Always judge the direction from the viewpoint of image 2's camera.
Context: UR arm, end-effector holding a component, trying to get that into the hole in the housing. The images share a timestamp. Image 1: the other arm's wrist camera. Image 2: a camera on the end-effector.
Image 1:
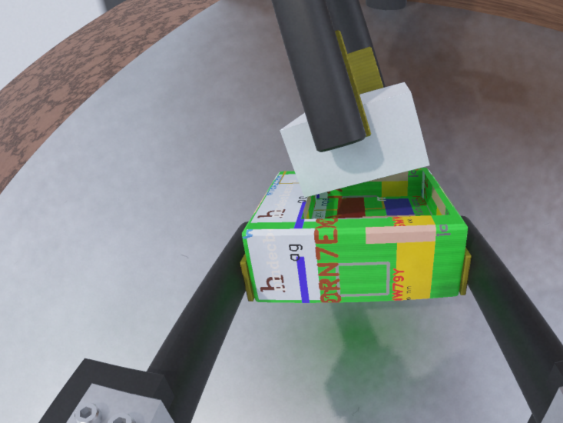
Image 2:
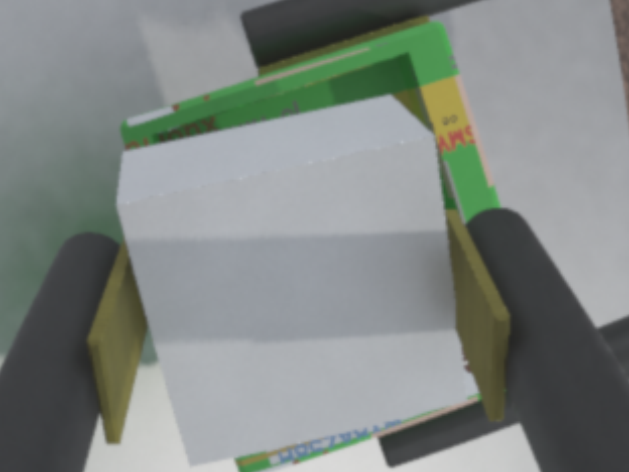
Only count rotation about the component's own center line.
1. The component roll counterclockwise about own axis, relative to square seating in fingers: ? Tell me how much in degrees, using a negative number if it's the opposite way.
+7.1
